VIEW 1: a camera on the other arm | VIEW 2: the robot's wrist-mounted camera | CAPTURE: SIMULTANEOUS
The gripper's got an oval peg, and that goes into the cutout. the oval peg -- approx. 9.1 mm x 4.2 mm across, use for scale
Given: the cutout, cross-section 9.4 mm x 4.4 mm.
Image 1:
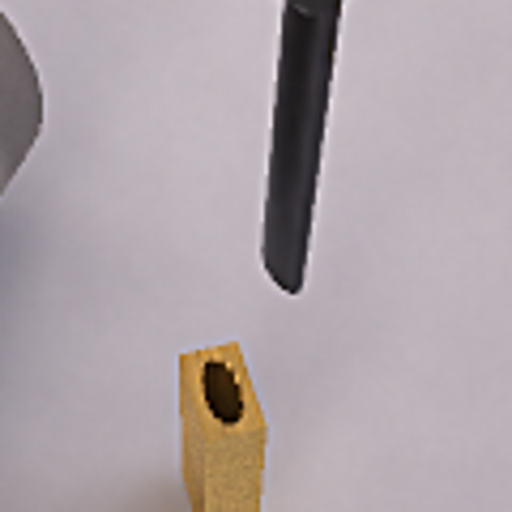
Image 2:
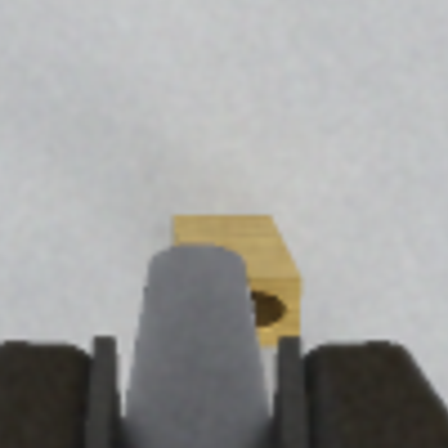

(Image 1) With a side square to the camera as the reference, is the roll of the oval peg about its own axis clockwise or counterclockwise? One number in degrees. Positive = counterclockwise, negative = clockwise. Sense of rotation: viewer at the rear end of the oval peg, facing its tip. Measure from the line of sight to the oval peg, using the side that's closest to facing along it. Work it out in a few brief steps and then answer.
Across its tip, its midline runs from x=265, y=267 to x=299, y=259
Square to the camera, that would run from x=264, y=261 to x=300, y=265
So it's rolled about 24° counterclockwise
So: 24
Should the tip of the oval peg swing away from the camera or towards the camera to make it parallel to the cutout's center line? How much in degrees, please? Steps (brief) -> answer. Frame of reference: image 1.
If it were straight, the oval peg would be seen about 36° from end-on
It's seen about 40° from end-on
Its rear end leans 40 - 36 = 4° away from the camera, so its tip points towards the camera
So: away, 4°
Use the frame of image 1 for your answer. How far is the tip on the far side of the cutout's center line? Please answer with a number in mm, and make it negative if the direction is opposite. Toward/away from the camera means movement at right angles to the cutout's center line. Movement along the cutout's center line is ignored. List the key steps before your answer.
Image 1: tip at x=282, y=263, cutout at x=221, y=390
Image 2: tip at x=197, y=265, cutout at x=241, y=311
Let g be the gap along the axis, d the offset away from image 1's camera, and s the offset to the right in image 1
s ≈ 6.3 mm
In image 1 it looks 14.7 mm out along the axis: 0.5 g + 0.86 d - 0.04 s = 14.7
In image 2 it looks -5.4 mm out along the axis: 0.27 g - 0.58 d - 0.76 s = -5.4
Solving: g = 15.6 mm, d = 8.3 mm
So: 8.3
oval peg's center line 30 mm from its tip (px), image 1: x=305, y=65
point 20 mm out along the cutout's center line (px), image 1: x=224, y=297
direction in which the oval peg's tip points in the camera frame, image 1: [-0.03, 0.64, 0.77]
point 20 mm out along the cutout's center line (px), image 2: x=258, y=367
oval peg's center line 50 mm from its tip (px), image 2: x=197, y=426
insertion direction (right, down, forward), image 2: [-0.05, 0.01, 1.00]
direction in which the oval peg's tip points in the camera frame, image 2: [0.00, 0.05, 1.00]
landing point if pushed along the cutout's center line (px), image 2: x=190, y=231
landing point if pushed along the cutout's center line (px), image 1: x=276, y=336
